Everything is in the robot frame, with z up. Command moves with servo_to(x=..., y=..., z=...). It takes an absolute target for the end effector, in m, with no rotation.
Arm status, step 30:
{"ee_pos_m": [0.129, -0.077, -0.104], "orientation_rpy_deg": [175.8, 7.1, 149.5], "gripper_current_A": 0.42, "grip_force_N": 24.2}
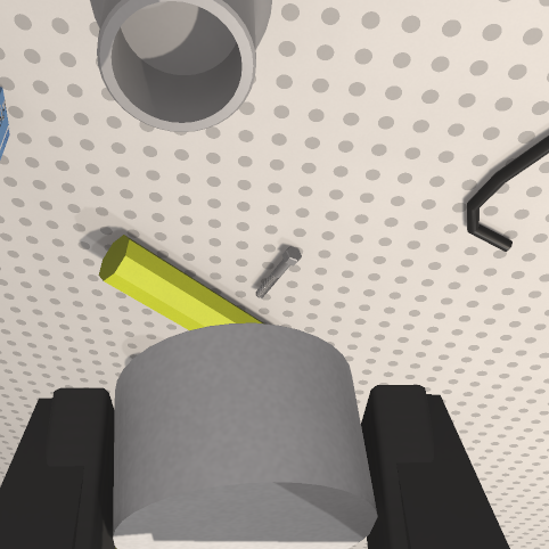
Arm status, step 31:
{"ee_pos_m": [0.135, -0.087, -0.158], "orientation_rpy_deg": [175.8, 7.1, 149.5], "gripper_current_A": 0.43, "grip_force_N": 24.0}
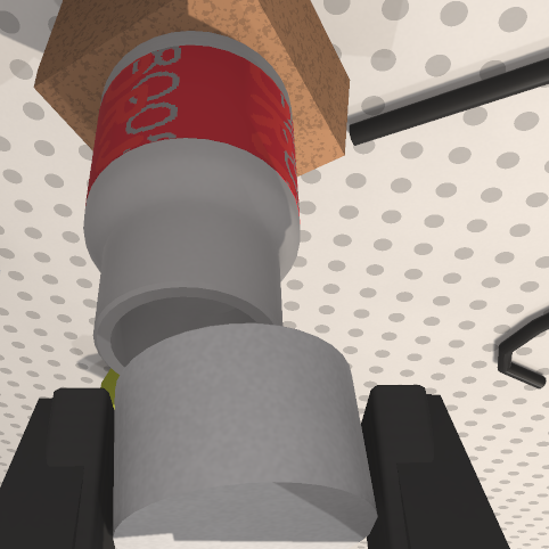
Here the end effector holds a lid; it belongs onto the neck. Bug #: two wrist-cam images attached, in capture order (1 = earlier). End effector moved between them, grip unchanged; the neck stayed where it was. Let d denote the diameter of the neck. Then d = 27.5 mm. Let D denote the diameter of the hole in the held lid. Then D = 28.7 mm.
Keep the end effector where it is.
servo_to(x=0.135, y=-0.087, z=-0.158)
